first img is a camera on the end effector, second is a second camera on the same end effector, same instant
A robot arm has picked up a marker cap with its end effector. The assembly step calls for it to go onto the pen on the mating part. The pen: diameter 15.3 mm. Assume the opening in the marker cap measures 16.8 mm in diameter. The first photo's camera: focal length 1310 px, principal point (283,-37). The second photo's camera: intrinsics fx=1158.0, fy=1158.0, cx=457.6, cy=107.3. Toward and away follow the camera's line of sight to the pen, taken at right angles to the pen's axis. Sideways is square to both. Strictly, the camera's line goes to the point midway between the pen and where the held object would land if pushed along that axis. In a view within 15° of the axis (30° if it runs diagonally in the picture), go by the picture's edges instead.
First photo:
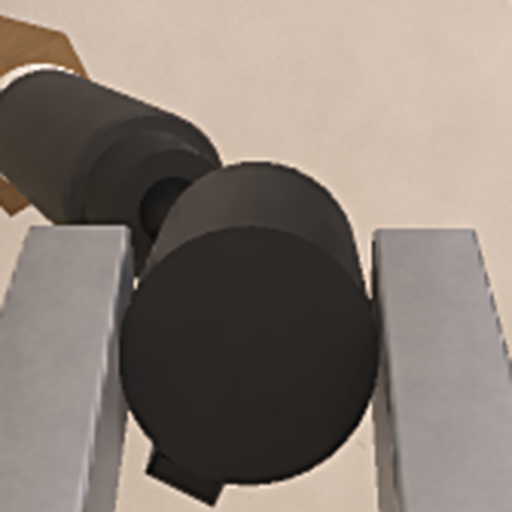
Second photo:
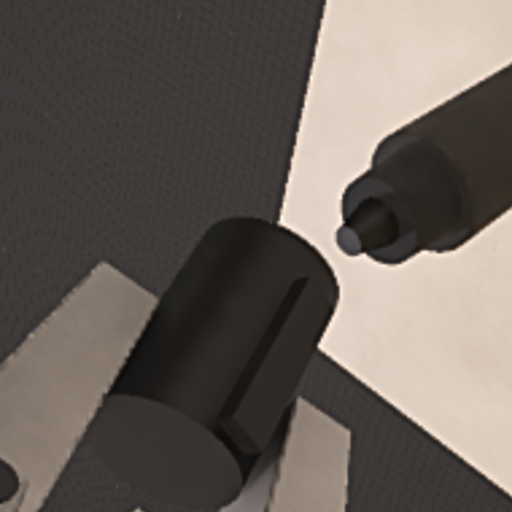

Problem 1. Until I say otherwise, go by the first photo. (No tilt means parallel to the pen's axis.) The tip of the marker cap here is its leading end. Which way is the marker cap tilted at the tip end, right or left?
Right
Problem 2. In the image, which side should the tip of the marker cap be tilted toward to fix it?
Left
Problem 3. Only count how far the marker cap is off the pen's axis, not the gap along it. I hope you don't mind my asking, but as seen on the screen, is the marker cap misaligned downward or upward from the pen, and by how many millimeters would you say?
Downward, 1 mm
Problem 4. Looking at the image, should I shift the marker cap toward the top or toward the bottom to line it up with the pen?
Shift it toward the top of the image.
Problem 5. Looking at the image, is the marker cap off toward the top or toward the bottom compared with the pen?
It's off toward the bottom of the image.
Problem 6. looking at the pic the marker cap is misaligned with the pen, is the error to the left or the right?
to the right
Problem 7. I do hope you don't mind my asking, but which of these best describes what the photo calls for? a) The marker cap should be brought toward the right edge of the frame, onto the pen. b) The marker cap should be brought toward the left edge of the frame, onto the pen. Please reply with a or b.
b
